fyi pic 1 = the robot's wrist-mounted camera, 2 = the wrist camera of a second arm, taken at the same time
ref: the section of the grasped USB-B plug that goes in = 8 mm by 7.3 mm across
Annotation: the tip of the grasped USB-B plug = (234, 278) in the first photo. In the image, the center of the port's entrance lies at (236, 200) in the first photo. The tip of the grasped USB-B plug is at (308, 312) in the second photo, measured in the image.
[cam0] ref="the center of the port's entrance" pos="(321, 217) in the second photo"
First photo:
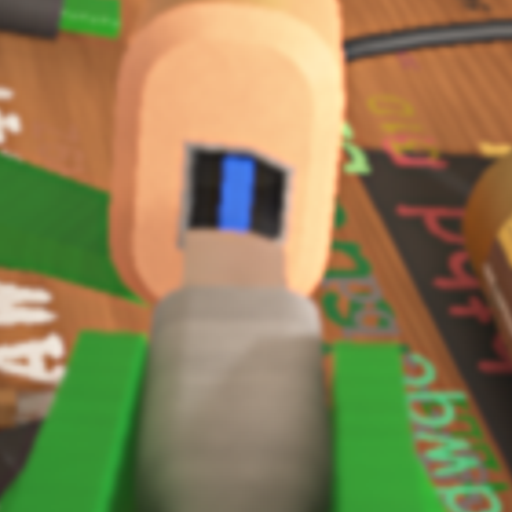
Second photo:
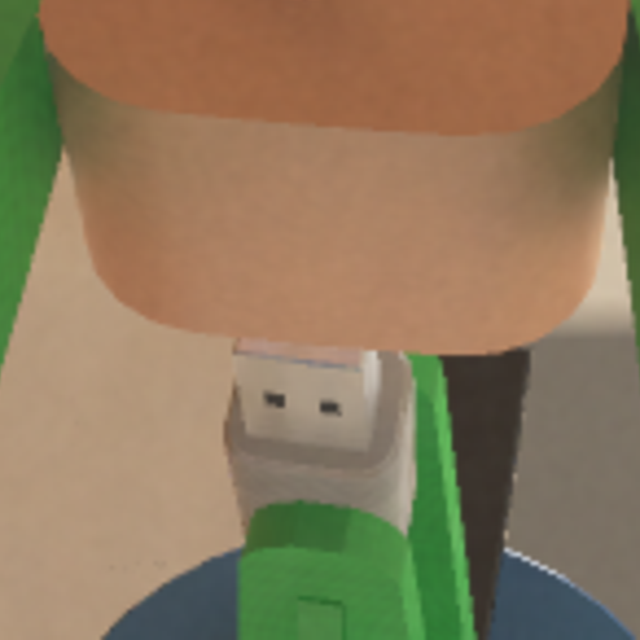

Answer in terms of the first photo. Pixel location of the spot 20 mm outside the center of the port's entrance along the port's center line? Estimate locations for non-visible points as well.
(221, 319)
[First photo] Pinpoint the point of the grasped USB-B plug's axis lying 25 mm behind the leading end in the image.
(234, 466)
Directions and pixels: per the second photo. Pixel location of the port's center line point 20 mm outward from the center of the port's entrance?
(332, 392)
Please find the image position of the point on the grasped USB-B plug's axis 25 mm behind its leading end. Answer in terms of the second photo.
(327, 479)
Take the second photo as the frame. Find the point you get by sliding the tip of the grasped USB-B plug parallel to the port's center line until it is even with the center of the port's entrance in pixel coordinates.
(300, 207)
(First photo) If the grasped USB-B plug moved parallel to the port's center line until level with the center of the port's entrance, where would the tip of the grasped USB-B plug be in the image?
(241, 215)
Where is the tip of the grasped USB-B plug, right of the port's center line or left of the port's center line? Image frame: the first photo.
Right
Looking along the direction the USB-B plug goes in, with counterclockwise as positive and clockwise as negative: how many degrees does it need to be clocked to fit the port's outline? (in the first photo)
-3°
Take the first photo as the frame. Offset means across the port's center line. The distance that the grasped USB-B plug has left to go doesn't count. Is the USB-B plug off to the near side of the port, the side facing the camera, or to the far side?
far
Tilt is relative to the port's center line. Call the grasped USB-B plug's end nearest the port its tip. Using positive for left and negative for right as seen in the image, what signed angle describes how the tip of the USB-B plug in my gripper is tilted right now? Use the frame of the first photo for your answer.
3°
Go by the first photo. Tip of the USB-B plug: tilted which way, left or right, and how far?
3° to the left
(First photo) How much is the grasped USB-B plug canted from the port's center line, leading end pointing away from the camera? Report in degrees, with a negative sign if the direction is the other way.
0
